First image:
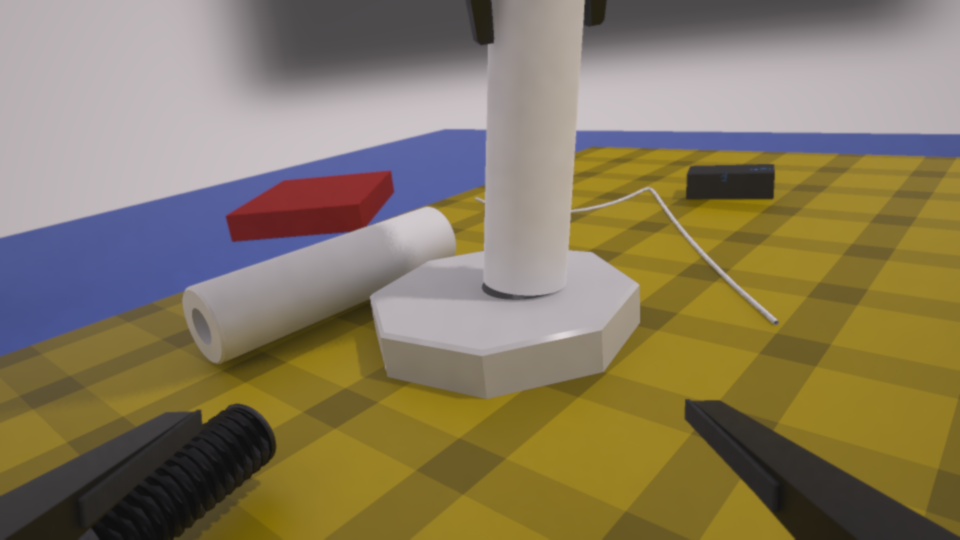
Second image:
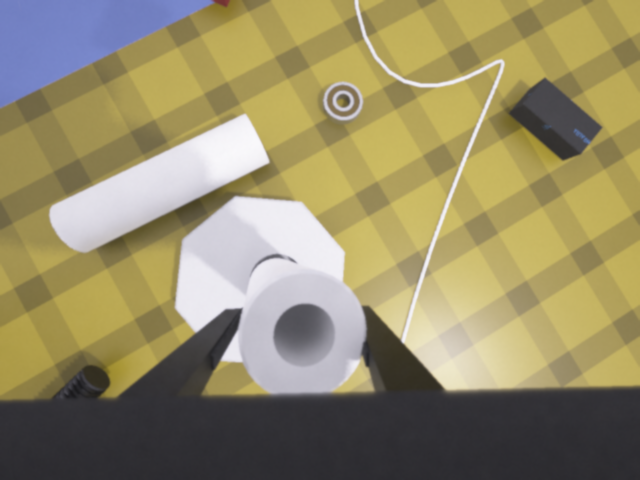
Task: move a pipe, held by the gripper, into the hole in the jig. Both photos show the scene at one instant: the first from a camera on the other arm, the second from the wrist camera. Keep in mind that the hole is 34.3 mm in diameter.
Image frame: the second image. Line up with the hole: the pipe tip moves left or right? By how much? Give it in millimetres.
right, 0.2 mm
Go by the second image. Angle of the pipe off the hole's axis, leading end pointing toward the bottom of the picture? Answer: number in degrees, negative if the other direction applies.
-1
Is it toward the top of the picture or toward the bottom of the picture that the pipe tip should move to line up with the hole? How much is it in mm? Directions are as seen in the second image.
up, 2.7 mm
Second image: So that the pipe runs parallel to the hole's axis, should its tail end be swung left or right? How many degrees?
left, 7°
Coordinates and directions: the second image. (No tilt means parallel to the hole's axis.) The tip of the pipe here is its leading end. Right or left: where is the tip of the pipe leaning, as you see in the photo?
left
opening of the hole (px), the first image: (522, 283)
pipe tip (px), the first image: (524, 280)
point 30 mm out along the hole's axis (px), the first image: (516, 213)
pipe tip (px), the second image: (276, 285)
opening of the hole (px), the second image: (277, 280)
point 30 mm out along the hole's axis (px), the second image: (273, 284)
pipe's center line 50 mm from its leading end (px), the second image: (282, 295)
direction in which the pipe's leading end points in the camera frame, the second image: [-0.17, 0.05, 0.98]
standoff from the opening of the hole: 2.2 mm
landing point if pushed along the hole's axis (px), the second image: (276, 285)
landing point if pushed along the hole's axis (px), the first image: (525, 285)
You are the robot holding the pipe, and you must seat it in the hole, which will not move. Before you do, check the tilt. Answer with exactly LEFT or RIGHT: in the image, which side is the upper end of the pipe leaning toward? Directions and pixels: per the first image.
RIGHT
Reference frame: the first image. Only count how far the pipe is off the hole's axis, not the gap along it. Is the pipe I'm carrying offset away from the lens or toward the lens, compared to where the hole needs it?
It's offset toward the lens.
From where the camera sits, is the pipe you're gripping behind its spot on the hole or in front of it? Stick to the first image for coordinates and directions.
In front
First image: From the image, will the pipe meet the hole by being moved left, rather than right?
Yes
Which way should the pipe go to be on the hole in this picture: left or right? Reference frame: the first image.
left
